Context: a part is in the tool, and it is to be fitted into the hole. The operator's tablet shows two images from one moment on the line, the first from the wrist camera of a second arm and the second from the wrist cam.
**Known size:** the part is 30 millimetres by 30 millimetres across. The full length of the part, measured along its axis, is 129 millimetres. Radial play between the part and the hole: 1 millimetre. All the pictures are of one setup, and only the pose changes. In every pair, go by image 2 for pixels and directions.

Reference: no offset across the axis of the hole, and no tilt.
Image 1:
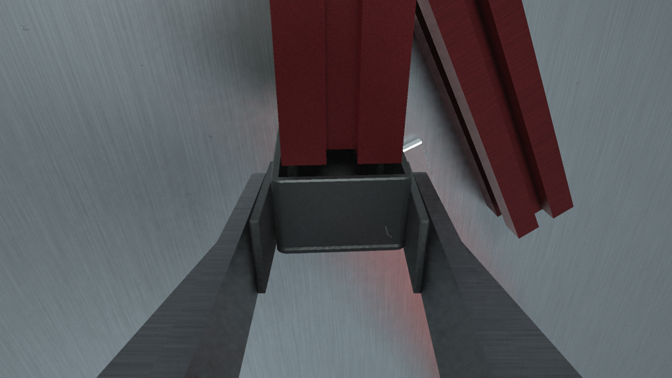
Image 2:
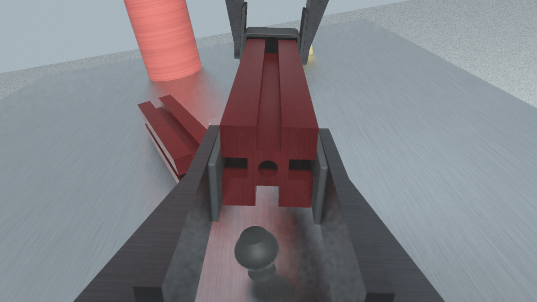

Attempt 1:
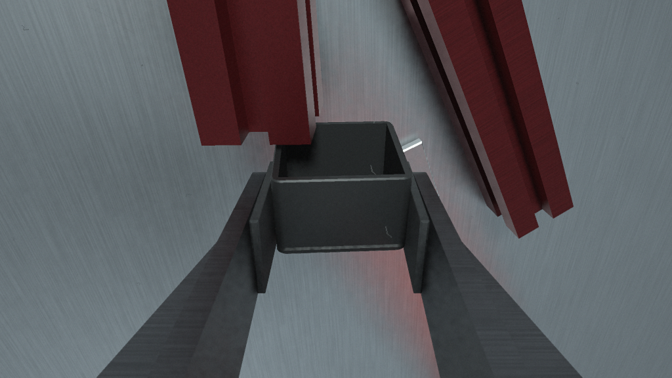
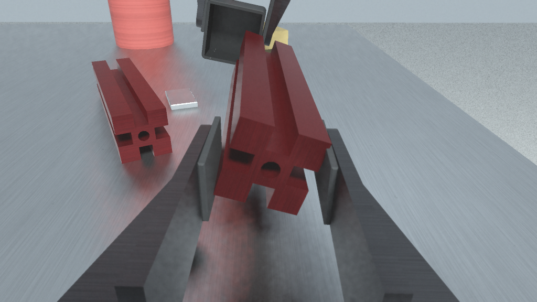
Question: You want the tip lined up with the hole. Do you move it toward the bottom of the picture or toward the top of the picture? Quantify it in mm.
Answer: up, 15 mm
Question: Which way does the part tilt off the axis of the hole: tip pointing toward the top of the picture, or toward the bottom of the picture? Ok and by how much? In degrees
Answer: up, 1 degree
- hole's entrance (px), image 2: [232, 35]
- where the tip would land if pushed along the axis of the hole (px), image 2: [261, 59]
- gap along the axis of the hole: 3 mm

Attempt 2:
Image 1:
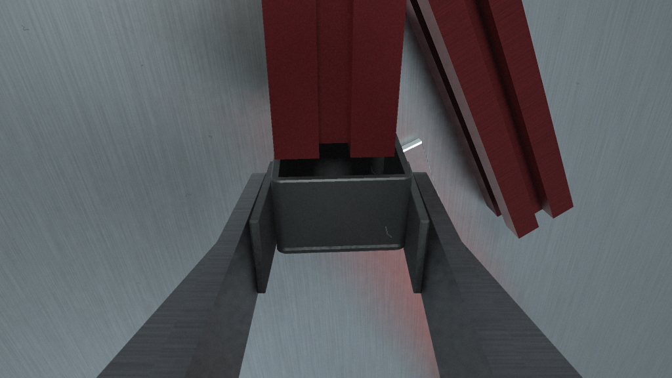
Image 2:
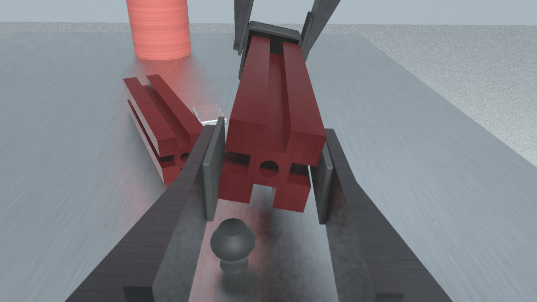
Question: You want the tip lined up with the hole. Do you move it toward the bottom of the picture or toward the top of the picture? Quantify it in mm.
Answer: up, 2 mm
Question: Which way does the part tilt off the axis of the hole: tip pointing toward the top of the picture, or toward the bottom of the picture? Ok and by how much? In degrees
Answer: 0 degrees
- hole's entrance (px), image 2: [269, 59]
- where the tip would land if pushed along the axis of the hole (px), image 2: [271, 62]
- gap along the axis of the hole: 4 mm

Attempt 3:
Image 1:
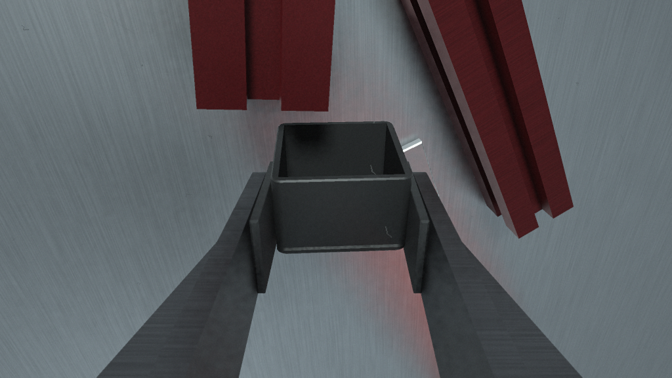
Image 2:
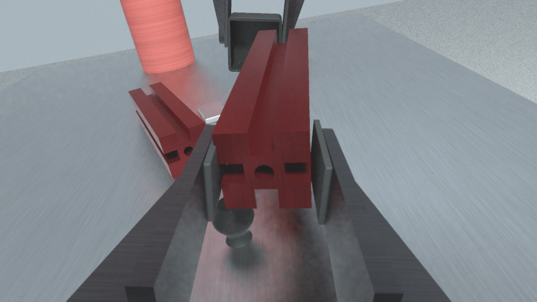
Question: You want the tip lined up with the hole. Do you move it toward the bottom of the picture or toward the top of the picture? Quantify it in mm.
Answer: up, 1 mm
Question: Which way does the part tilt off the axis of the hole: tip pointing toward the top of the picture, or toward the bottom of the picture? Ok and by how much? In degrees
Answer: up, 4 degrees
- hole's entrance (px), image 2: [254, 46]
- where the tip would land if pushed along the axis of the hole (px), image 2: [283, 47]
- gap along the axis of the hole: 16 mm
